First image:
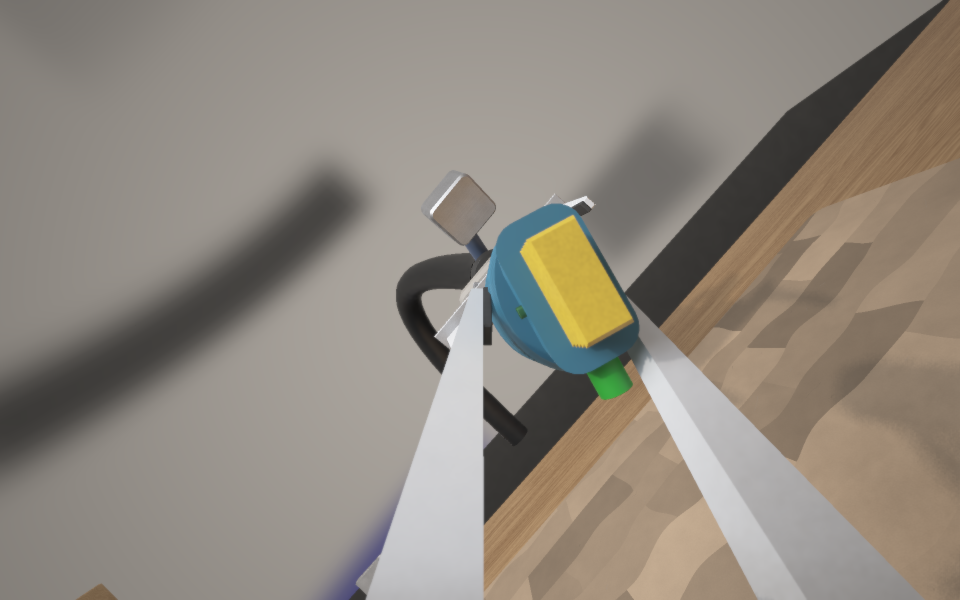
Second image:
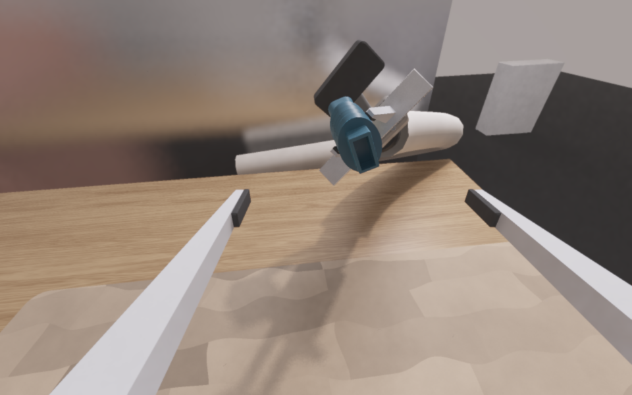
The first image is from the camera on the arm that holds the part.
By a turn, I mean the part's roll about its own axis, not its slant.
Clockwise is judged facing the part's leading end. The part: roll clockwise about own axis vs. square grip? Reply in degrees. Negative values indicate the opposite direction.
29
